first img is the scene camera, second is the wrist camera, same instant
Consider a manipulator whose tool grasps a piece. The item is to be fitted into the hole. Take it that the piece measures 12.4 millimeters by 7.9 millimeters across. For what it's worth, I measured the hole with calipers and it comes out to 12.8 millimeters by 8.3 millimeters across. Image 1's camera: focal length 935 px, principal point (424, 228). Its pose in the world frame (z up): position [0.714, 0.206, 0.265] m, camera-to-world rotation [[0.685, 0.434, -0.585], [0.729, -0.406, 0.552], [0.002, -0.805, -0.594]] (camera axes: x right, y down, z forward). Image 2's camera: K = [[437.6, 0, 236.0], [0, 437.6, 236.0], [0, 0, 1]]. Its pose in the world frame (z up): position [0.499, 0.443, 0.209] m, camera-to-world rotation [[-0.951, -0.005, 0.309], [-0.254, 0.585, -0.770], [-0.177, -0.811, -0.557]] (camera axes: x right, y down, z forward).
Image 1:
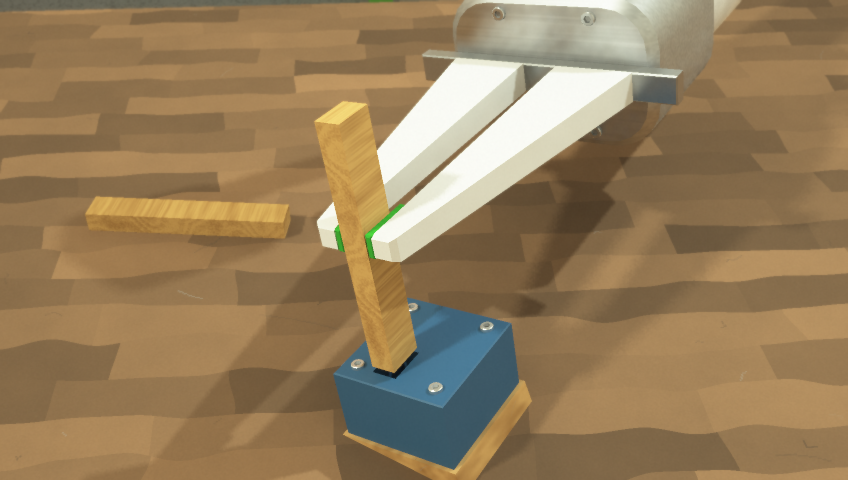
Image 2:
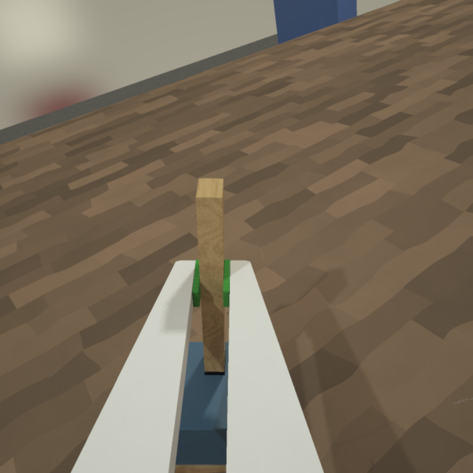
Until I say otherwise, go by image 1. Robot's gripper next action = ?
It's lined up and straight, so slide it straight in.
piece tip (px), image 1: (394, 357)
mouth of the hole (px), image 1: (395, 362)
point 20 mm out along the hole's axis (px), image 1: (384, 308)
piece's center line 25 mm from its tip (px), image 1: (379, 288)
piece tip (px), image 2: (215, 359)
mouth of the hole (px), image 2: (215, 362)
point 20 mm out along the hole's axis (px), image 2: (213, 328)
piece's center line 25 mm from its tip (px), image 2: (213, 315)
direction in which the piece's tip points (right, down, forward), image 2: [-0.01, 0.82, 0.57]
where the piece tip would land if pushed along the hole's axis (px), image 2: (215, 362)
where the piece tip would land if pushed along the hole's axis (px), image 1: (396, 362)
